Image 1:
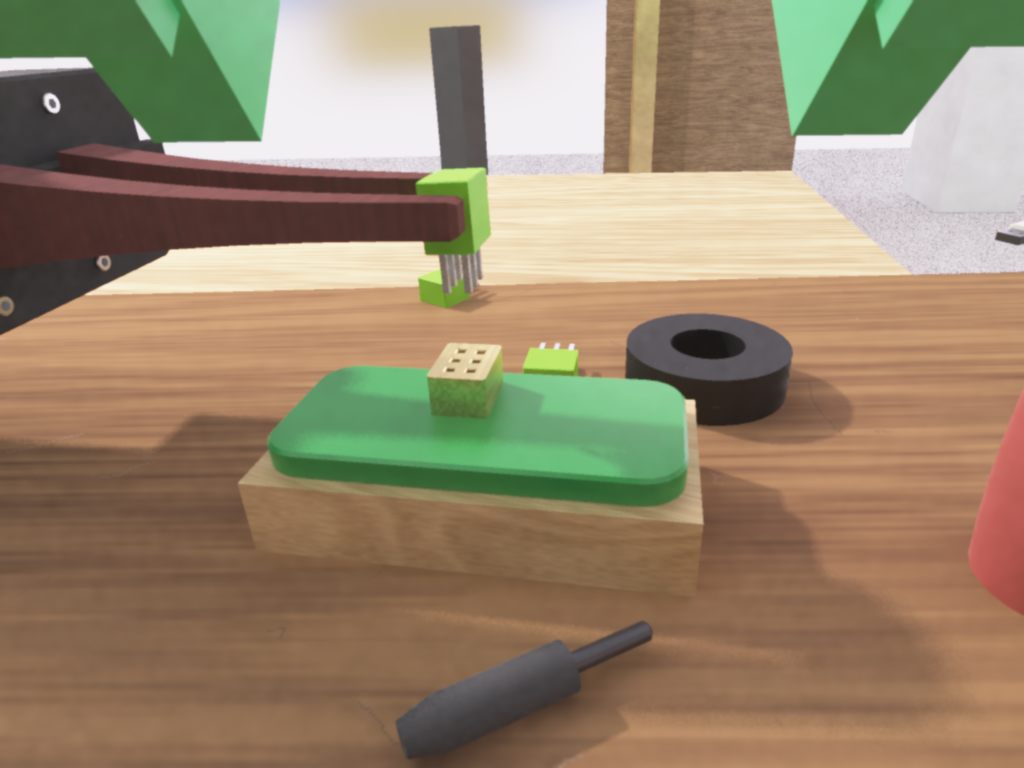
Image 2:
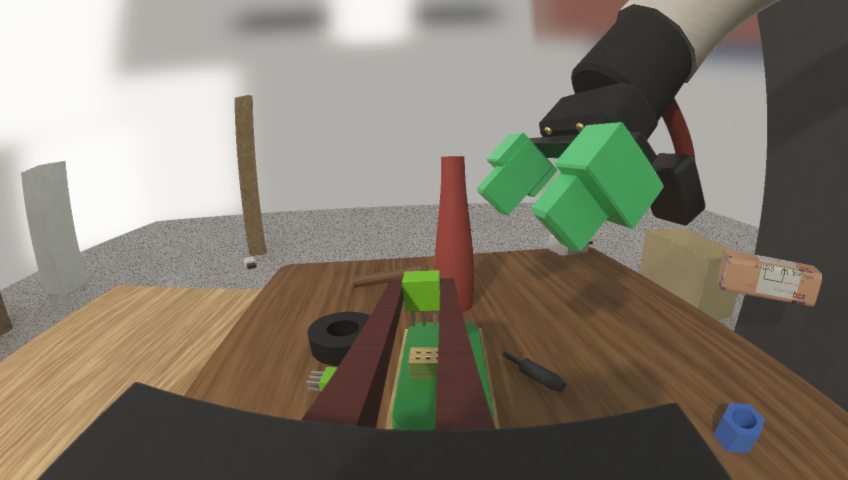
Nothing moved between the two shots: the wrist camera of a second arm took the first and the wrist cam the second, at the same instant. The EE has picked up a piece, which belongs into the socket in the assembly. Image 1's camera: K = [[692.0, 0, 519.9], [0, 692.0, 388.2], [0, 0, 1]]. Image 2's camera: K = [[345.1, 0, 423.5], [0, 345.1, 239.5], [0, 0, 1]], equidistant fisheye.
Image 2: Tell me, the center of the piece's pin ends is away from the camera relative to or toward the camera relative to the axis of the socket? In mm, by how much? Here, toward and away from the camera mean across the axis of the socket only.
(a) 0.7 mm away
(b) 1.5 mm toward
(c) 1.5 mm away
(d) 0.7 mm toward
a
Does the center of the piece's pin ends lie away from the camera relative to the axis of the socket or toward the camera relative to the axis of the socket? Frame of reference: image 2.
away
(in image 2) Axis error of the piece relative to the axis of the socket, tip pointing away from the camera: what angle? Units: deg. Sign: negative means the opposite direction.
+2
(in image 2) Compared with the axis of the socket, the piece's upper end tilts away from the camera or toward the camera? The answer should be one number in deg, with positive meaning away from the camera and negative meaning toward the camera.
-2
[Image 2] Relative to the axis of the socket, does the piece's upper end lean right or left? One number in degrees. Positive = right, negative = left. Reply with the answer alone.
-2
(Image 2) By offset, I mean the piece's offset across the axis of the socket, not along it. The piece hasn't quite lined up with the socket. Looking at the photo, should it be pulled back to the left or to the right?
It should be pulled back to the right.
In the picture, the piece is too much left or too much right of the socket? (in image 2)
Too much left
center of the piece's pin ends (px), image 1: (463, 285)
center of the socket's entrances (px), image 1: (465, 360)
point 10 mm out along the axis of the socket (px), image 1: (462, 322)
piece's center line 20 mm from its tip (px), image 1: (454, 197)
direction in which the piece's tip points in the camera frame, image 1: [0.07, 0.90, 0.44]
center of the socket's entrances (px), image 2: (428, 354)
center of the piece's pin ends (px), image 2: (424, 322)
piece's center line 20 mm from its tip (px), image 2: (422, 285)
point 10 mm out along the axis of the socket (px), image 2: (428, 338)
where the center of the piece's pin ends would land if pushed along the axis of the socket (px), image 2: (425, 354)
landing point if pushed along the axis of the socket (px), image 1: (469, 358)
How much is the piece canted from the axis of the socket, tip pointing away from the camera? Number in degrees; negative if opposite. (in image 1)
-2
